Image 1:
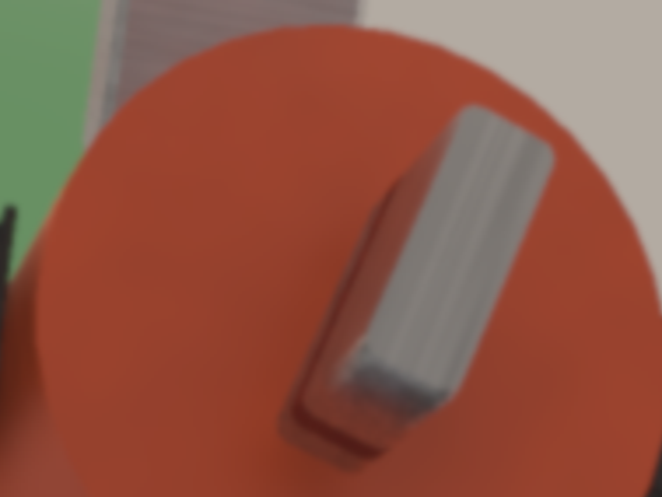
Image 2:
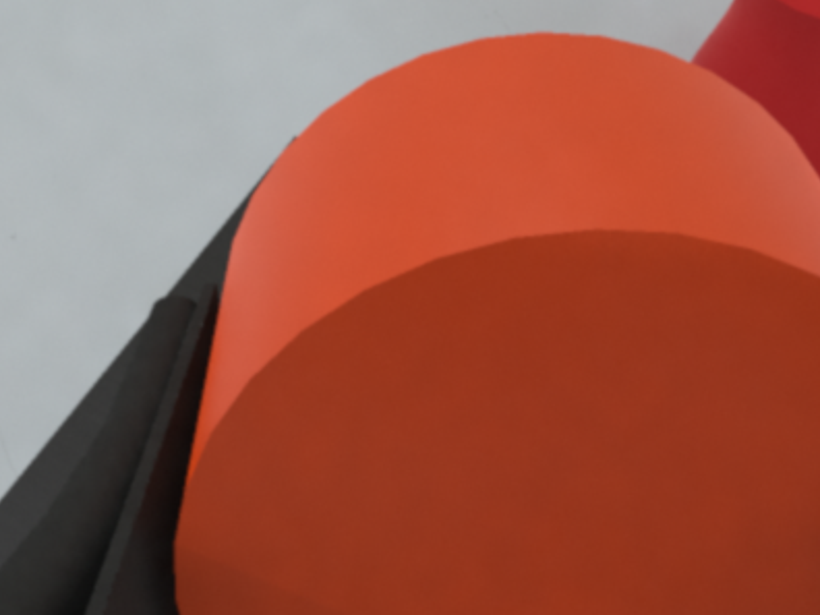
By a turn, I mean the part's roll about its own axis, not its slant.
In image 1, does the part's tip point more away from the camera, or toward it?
toward
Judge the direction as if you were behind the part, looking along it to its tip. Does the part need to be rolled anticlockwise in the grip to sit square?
no
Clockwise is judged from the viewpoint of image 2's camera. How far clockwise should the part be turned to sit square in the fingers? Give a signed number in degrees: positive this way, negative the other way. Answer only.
18
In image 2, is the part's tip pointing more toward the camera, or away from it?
away
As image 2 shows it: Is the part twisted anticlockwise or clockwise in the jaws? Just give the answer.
anticlockwise
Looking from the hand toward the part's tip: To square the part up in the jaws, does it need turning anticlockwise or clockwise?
clockwise
